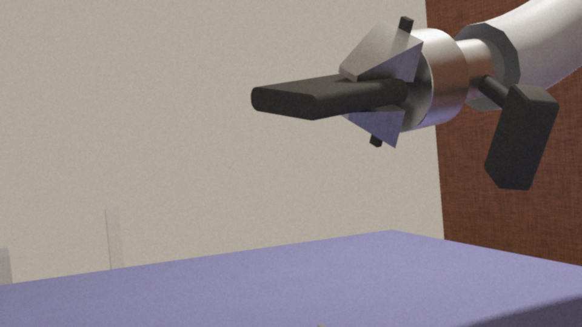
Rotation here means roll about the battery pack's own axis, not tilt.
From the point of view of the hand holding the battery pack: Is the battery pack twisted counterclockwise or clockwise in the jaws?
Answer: clockwise
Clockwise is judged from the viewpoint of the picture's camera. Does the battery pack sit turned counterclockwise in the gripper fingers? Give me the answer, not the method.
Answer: yes
